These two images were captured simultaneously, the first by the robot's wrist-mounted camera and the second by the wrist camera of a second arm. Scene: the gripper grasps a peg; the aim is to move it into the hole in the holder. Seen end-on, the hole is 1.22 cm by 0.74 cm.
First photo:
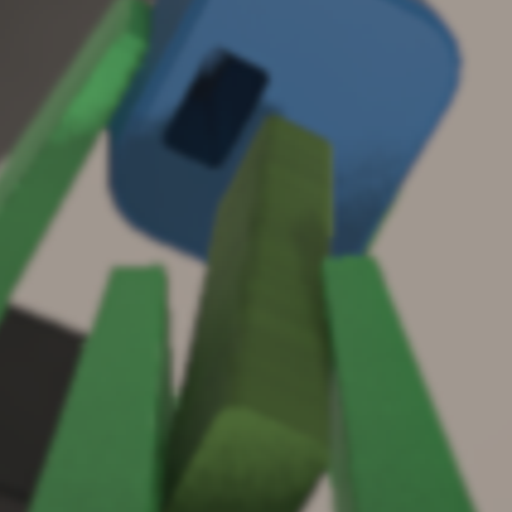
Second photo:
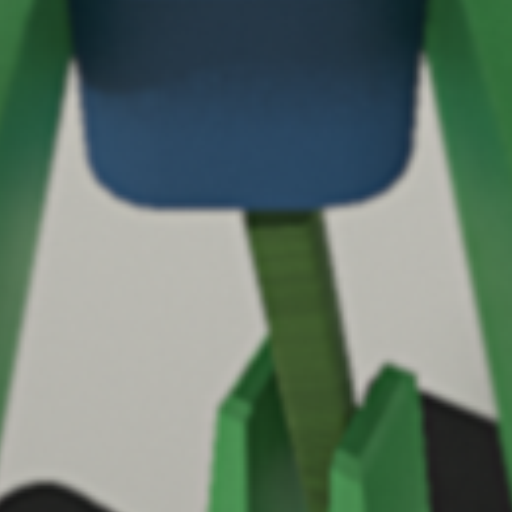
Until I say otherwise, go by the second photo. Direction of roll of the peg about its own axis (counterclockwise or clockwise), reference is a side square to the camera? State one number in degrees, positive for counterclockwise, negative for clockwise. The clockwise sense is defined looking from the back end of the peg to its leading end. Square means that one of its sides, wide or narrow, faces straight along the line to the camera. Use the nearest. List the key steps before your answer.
Across its leading end, its midline runs from (244, 182) to (312, 176)
Square to the camera, that would run from (244, 187) to (311, 172)
So it's rolled about 10° counterclockwise
So: 10
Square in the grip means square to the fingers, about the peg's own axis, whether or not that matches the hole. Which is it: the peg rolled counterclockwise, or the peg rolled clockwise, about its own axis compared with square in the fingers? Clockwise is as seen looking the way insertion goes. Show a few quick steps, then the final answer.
Across its leading end, its midline runs from (244, 182) to (312, 176)
Square in the fingers, that would run from (249, 169) to (308, 190)
So it's rolled about 28° clockwise
So: clockwise
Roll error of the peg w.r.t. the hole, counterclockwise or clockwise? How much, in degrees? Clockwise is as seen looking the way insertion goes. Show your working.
Across its leading end, its midline runs from (244, 182) to (312, 176)
Matched to the hole, that would run from (244, 183) to (312, 175)
So it's rolled about 2° counterclockwise
So: counterclockwise, 2°
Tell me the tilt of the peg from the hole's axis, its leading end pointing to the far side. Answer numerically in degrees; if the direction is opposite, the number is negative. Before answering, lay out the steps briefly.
Leading end at (278, 179)
50 mm back along its center line: (332, 453)
If it were straight, that would be at (277, 438)
The difference has a component of 15.4 px to the near side
At about 8.18 px/mm, that's 15.4 / 8.18 = 1.9 mm
Its back end leans asin(1.9 / 50) = 2° that way, so its leading end points to the far side
So: 2
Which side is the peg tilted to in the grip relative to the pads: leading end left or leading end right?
left
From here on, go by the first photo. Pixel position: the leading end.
(274, 180)
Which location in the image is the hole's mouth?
(215, 108)
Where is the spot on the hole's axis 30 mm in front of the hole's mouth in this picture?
(240, 216)
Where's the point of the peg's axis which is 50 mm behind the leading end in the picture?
(244, 441)
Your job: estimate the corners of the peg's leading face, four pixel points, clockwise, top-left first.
(268, 109), (337, 143), (279, 249), (212, 217)
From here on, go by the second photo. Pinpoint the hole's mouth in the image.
(328, 70)
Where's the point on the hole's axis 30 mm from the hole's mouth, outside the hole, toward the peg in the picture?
(321, 261)
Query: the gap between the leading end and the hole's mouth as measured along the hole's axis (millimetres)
16.5 mm
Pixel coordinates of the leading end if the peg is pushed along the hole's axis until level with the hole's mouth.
(278, 68)
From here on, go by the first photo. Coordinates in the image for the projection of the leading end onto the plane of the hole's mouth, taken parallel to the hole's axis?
(257, 125)
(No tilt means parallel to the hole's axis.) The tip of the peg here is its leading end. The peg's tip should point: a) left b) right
a
